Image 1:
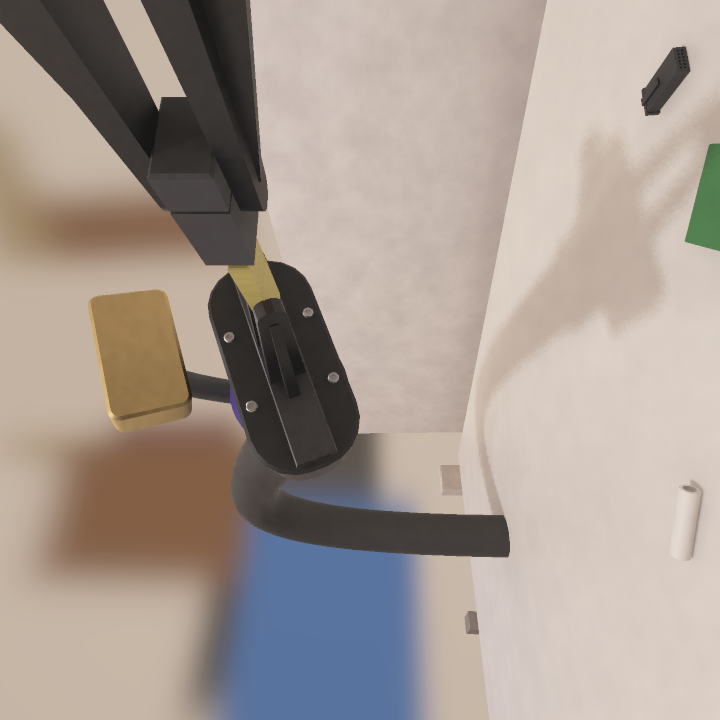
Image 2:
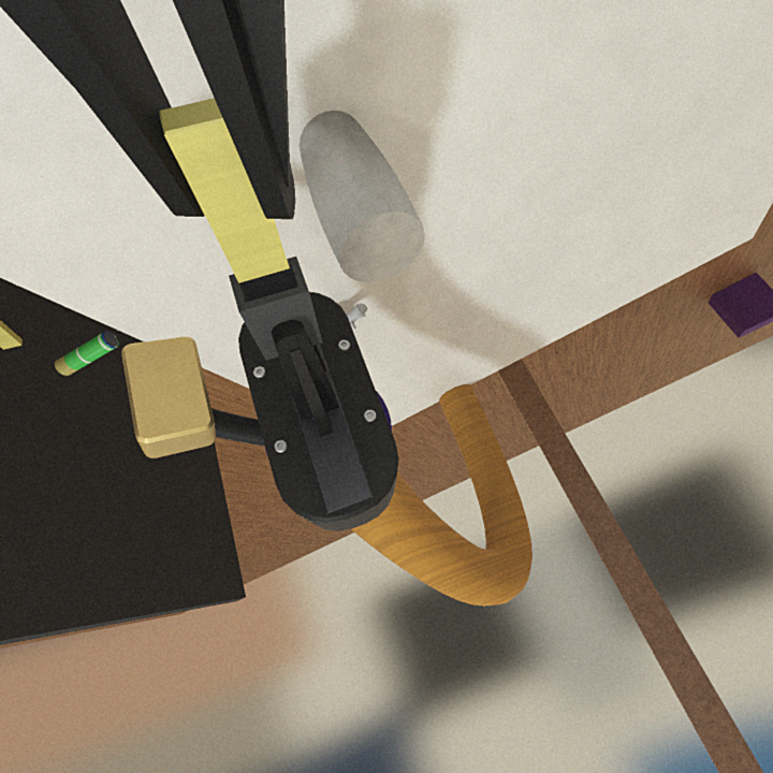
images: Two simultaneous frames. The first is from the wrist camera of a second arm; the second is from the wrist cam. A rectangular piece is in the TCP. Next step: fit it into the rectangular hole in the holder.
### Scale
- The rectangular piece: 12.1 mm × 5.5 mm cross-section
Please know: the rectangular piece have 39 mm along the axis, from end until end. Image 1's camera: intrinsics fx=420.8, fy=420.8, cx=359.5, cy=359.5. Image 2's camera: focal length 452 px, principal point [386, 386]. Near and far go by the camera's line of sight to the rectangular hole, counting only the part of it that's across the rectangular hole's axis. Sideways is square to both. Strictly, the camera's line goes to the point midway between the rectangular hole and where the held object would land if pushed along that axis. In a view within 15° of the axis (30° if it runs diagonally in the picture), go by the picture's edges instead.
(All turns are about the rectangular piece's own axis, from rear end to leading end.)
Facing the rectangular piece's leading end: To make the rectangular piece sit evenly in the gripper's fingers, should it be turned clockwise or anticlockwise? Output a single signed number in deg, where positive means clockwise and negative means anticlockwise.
-21

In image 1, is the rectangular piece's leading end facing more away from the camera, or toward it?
toward

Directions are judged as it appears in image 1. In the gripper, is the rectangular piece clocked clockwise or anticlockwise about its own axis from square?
clockwise

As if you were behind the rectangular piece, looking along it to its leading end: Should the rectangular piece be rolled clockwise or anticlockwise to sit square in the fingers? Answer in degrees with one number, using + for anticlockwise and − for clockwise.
-21

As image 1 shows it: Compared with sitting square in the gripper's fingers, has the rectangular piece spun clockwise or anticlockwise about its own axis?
clockwise
